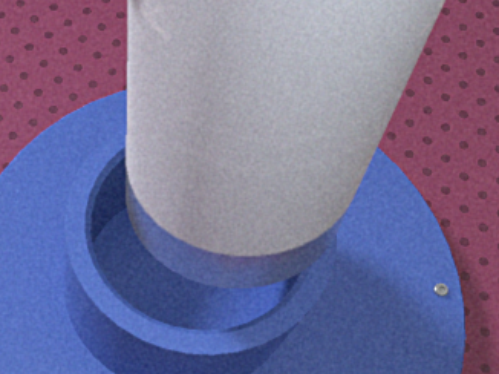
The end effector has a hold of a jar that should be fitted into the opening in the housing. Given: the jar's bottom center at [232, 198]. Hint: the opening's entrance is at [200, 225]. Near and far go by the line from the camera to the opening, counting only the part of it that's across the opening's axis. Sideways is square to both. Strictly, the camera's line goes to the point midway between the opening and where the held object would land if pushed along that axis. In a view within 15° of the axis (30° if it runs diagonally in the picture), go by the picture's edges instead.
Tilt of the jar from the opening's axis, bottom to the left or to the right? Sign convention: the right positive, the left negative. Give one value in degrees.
6

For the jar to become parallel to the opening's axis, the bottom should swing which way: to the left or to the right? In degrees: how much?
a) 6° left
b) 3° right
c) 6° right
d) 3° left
a

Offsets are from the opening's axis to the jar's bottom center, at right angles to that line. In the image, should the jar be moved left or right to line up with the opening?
Left

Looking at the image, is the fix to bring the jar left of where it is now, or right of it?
The fix is to bring it left.

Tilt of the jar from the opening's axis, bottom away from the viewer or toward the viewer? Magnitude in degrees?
toward, 4°
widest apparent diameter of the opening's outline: 220 px
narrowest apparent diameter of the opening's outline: 195 px
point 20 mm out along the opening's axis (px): [214, 188]
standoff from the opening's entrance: 15.9 mm
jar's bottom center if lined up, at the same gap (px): [211, 196]
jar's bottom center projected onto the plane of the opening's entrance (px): [219, 227]
